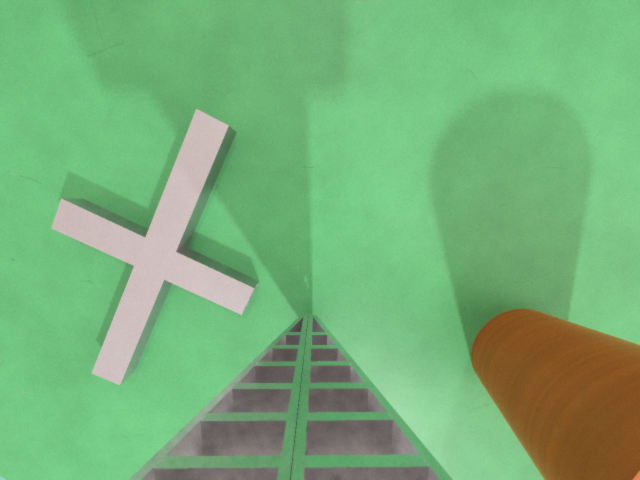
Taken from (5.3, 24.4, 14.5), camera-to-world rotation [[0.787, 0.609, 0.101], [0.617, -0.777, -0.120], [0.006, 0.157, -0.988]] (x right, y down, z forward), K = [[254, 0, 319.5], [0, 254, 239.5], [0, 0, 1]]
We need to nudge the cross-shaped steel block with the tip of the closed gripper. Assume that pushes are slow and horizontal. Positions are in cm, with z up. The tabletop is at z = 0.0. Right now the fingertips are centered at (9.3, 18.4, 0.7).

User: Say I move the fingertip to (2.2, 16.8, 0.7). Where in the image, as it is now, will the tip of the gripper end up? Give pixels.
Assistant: (192, 274)

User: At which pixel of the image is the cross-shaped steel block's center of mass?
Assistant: (161, 256)

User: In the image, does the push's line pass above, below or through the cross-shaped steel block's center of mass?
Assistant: Through it

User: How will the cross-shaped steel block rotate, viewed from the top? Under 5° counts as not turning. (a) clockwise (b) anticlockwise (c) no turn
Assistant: c

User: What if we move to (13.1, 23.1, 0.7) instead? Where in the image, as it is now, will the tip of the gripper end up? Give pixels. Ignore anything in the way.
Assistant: (412, 302)

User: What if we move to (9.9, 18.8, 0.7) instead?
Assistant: (321, 325)

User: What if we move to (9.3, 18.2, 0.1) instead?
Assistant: (307, 321)
